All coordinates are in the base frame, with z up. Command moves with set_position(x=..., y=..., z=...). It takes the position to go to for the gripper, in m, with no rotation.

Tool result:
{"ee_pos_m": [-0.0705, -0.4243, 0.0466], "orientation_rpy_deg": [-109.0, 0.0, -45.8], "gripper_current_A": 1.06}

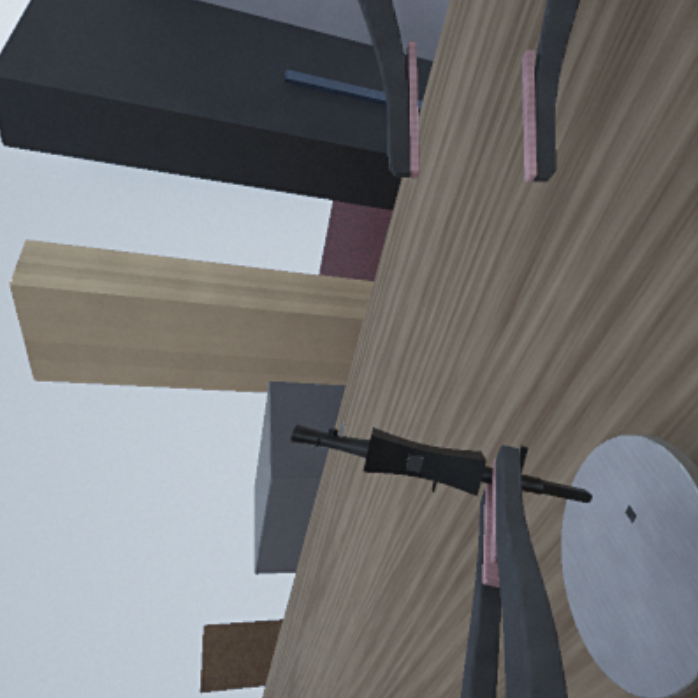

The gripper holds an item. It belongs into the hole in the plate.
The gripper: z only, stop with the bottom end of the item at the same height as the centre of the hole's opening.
set_position(x=-0.0705, y=-0.4243, z=0.0356)
